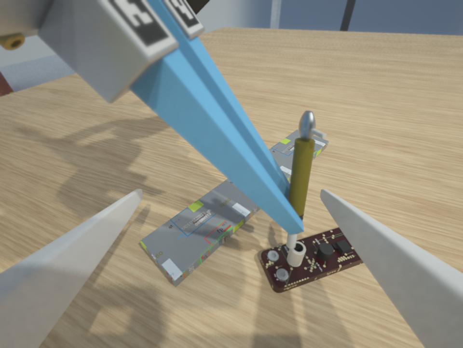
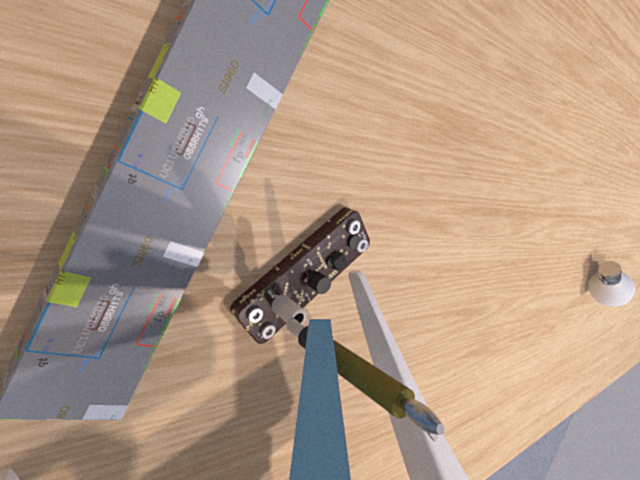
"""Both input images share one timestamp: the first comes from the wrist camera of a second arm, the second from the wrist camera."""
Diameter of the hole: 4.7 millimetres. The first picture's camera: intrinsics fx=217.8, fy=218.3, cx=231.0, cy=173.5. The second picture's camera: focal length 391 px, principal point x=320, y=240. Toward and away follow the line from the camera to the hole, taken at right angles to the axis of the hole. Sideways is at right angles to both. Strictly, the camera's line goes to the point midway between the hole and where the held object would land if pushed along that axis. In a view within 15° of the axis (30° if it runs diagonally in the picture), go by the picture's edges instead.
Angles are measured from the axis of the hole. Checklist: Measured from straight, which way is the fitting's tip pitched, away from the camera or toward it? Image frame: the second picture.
The tip is pitched 11° away from the camera.
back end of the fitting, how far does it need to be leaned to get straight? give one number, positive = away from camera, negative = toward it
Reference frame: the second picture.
+11°
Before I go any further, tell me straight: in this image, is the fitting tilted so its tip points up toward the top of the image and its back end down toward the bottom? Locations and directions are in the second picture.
No
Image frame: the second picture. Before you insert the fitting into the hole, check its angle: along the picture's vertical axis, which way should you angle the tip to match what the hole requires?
Up
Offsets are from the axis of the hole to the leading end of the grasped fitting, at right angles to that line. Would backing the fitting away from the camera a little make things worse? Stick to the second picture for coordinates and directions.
No
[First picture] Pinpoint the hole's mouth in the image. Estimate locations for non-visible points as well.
x=298, y=247
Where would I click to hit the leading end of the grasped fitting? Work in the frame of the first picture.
x=290, y=245
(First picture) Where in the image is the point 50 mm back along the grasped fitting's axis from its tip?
x=304, y=147
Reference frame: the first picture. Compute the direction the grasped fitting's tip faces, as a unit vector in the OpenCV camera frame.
[0.03, 0.88, 0.48]
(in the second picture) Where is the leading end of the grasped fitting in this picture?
x=291, y=324
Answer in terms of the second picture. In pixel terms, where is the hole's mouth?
x=298, y=319
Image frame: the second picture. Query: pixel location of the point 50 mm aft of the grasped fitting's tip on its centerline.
x=396, y=398
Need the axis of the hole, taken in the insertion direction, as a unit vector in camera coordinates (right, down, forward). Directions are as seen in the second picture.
[-0.59, -0.33, 0.73]
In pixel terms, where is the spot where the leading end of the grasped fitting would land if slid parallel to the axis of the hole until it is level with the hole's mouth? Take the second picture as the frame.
x=289, y=323
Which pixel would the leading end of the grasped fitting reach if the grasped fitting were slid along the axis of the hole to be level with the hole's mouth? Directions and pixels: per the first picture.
x=290, y=246
